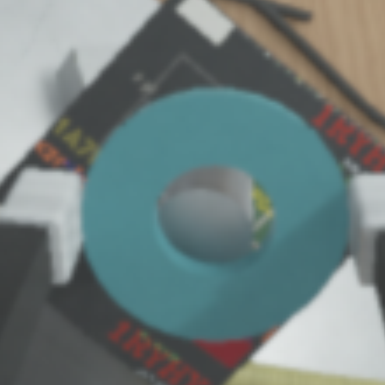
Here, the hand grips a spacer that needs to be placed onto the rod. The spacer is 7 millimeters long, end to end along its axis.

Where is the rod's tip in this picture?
[201, 238]
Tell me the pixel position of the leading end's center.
[214, 211]
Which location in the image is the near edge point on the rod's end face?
[209, 190]
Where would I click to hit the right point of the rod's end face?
[253, 245]
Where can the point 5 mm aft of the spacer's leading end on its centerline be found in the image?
[214, 219]
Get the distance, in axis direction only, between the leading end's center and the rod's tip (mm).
5.4
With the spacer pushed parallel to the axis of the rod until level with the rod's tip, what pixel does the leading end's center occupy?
[215, 204]
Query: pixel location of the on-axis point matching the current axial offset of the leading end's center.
[200, 247]
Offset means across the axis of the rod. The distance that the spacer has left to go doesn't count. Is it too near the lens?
Yes
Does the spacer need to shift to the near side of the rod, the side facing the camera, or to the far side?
far
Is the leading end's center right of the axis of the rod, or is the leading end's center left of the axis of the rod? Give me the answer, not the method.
right
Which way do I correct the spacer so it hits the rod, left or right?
left
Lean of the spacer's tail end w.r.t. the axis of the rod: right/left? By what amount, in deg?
2° right
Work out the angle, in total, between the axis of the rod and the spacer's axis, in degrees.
2
